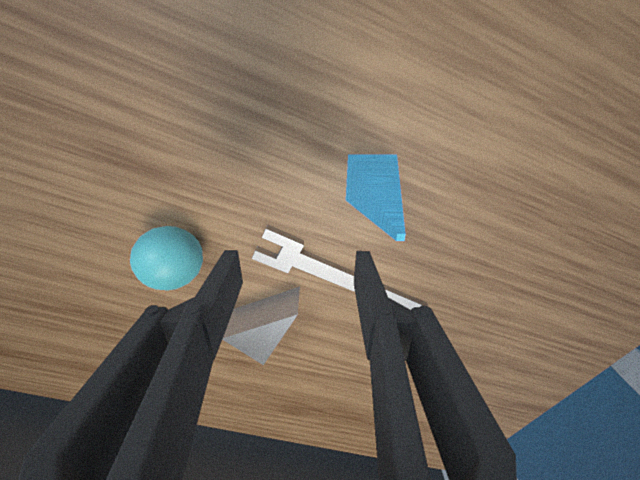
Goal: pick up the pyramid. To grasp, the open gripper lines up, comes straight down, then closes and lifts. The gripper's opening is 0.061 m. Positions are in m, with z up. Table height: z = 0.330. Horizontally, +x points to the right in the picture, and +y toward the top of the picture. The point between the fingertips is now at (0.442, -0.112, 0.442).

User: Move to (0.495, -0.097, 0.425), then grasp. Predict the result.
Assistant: It's held firmly, and lifts cleanly.

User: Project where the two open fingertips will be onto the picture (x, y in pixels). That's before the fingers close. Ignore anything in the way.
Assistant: (339, 226) and (447, 227)

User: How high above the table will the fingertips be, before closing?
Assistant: 0.095 m
